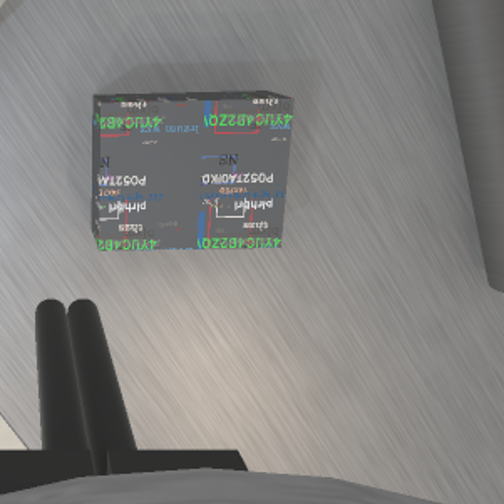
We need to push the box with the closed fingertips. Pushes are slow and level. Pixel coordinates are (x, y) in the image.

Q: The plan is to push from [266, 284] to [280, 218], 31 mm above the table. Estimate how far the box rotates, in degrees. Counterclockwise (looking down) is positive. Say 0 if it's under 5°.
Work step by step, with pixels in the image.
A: In the image, it goes mostly up.
The center of mass is at [184, 169]. Projected to the push's height, it's at [191, 175].
The push's line passes right of the center of mass.
Pushing up, right of the center of mass, turns it counterclockwise.
Answer: 14
